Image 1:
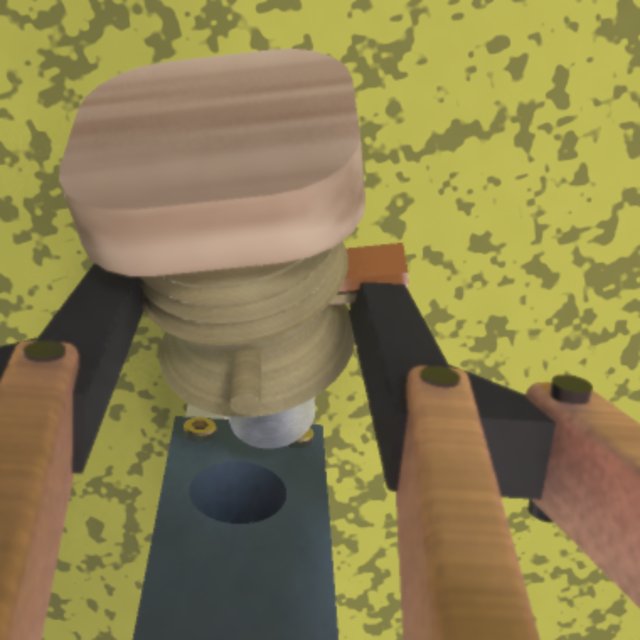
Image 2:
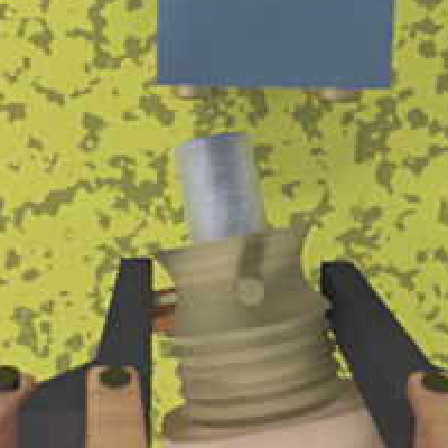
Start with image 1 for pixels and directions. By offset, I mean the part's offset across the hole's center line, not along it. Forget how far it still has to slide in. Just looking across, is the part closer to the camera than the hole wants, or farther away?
farther away
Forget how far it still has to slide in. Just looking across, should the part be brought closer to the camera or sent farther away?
closer
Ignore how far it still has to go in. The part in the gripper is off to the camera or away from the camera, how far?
Away from the camera, 4 mm.
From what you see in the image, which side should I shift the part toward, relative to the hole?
The left
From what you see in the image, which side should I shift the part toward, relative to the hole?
The left
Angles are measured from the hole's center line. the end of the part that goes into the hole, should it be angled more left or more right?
left
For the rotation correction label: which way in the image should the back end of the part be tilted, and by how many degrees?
Right, 11°
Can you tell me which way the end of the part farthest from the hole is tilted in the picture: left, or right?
Left
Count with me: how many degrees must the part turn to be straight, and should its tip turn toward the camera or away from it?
17 degrees, toward the camera.
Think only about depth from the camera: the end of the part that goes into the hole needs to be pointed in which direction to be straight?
Toward the camera
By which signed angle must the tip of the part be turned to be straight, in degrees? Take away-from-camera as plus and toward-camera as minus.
-17°
